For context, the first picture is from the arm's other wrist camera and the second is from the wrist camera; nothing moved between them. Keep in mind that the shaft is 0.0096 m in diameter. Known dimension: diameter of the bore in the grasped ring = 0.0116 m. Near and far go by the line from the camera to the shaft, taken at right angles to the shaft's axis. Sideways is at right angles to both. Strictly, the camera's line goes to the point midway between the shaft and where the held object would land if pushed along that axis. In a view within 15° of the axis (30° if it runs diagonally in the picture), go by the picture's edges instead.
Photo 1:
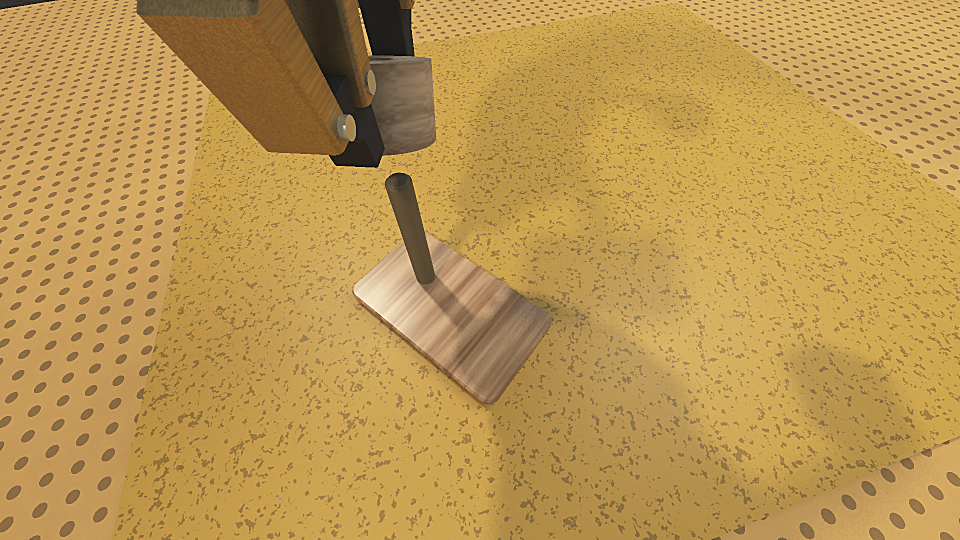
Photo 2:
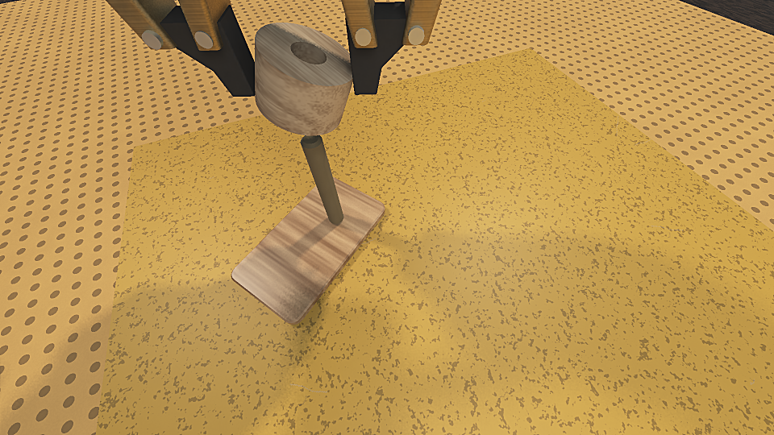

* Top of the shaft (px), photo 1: (397, 179)
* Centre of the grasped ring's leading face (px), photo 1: (383, 140)
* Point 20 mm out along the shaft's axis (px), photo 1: (382, 128)
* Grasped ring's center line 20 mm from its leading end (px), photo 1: (372, 64)
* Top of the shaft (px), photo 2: (310, 138)
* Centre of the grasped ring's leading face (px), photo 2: (300, 105)
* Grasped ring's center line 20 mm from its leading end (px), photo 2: (308, 56)
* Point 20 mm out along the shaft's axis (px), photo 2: (297, 97)
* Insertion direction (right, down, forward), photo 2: [0.01, 0.53, 0.85]
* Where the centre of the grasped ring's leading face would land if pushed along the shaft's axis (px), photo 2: (310, 137)
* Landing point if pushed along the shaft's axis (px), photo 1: (395, 179)

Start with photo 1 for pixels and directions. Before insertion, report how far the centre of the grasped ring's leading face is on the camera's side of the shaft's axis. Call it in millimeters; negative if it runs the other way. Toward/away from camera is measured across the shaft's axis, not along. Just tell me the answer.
-0.3

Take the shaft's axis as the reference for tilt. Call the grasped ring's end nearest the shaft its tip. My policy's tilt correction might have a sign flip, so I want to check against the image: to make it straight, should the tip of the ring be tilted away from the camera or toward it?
The tip should be tilted away from the camera.

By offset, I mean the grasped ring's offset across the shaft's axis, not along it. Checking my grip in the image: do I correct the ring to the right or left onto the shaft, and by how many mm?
Right, 0.7 mm

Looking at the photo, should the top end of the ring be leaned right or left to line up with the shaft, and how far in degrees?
Left, 8°

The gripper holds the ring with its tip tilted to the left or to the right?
The tip is tilted to the left.
